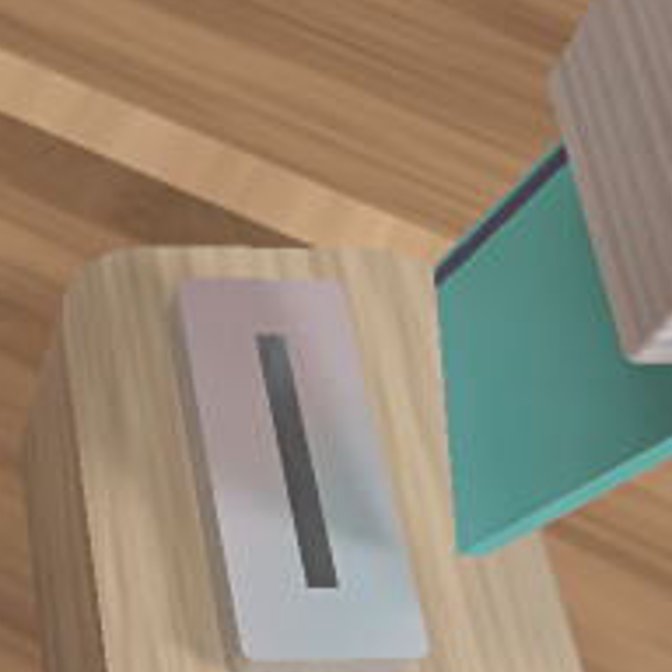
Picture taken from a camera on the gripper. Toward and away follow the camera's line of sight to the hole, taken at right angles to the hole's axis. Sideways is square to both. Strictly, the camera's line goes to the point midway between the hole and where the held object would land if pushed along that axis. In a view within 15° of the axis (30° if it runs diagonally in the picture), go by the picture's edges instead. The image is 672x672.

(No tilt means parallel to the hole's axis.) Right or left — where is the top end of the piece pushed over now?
It is pushed over to the right.
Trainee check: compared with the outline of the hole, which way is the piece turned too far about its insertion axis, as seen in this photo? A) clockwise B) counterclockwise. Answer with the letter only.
A
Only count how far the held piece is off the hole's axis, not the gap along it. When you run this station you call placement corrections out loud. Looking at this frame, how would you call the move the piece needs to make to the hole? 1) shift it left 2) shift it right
1
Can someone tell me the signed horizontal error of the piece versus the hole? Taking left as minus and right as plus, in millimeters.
+7.8 mm
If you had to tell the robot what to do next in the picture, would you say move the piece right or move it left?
I'd say move it left.
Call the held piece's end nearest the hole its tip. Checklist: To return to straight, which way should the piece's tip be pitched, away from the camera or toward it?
The tip should be pitched 8° toward the camera.
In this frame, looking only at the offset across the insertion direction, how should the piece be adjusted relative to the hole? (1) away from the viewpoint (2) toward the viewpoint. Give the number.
2
